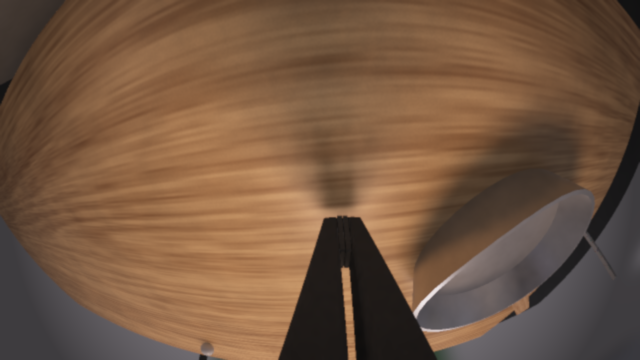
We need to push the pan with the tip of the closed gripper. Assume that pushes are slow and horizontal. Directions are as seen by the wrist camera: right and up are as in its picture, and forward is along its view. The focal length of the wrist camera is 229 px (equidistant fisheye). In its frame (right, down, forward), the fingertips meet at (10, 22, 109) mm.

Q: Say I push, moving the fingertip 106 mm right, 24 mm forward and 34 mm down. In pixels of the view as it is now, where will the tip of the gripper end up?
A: (480, 255)

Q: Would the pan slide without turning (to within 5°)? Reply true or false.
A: true
